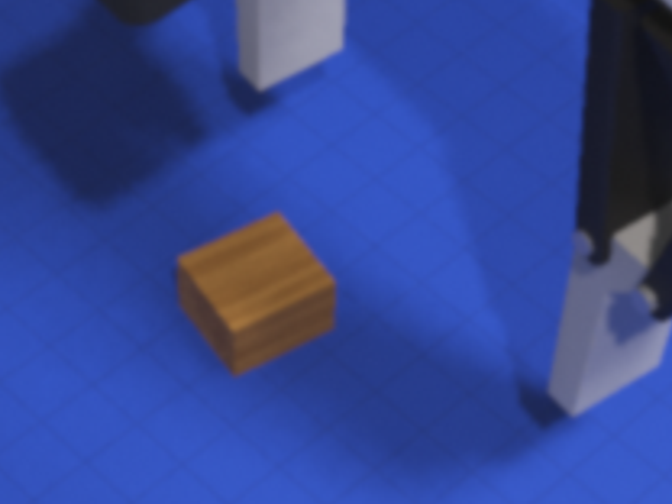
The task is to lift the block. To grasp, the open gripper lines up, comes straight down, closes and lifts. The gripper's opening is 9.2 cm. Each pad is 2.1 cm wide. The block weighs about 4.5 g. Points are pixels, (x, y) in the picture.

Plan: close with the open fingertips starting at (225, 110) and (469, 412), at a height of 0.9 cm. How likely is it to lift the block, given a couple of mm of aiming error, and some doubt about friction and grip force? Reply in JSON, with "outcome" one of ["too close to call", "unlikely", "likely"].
{"outcome": "too close to call"}
